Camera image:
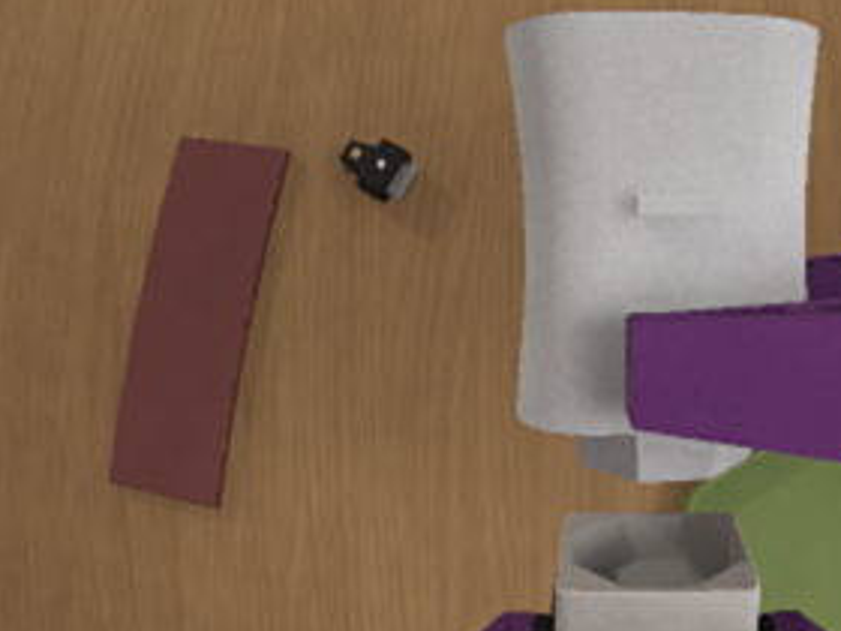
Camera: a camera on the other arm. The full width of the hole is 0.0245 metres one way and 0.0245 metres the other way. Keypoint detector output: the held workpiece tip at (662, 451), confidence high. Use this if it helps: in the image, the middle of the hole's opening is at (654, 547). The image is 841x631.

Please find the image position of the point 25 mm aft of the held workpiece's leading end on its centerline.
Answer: (662, 279)
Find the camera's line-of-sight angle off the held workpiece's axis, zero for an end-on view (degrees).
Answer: 70
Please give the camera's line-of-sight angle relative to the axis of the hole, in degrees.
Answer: 64
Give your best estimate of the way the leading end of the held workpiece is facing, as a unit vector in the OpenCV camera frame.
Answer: [0.02, 0.97, 0.24]
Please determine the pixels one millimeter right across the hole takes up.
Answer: 6.7
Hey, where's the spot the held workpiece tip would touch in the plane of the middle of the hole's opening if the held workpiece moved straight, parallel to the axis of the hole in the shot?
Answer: (659, 542)
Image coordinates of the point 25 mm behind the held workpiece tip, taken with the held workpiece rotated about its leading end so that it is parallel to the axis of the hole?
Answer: (666, 279)
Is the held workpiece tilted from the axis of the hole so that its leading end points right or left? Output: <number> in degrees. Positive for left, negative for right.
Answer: -1
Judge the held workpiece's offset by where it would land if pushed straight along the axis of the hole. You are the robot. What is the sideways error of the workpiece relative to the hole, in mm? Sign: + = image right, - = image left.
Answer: +0.7 mm
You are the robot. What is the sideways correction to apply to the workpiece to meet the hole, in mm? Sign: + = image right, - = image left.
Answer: -0.7 mm
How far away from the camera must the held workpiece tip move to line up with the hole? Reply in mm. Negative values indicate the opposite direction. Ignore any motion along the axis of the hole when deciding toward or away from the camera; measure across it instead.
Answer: -1.8
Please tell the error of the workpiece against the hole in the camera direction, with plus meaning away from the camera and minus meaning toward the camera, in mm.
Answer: +1.8 mm
